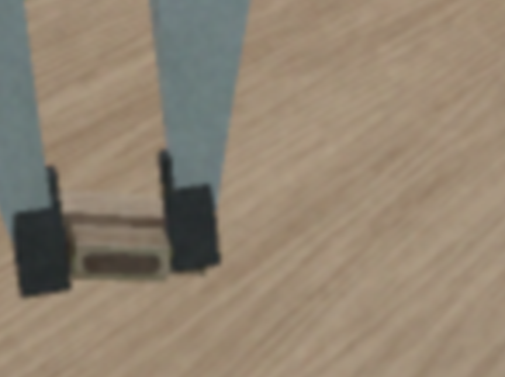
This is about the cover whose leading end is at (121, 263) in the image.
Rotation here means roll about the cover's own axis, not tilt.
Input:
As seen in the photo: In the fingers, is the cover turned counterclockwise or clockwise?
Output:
Clockwise
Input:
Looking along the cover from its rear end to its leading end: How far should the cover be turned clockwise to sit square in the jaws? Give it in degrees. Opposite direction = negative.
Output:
12.4
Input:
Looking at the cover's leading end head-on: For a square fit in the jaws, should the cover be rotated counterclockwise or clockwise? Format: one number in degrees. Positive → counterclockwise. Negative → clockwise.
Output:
12.4
